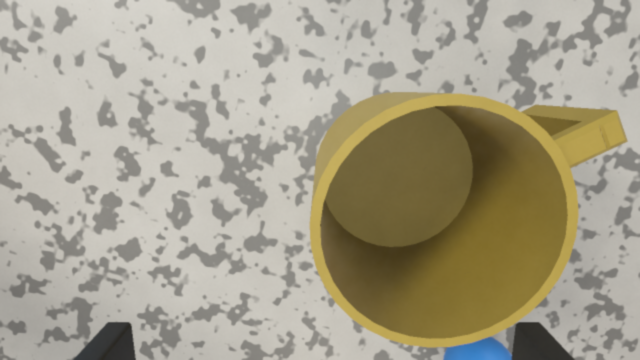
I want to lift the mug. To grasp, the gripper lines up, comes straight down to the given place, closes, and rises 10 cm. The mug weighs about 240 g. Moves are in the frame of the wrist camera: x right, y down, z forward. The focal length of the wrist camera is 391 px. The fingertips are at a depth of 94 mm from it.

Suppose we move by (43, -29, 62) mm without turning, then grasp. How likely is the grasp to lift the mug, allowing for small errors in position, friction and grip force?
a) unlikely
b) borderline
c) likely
b
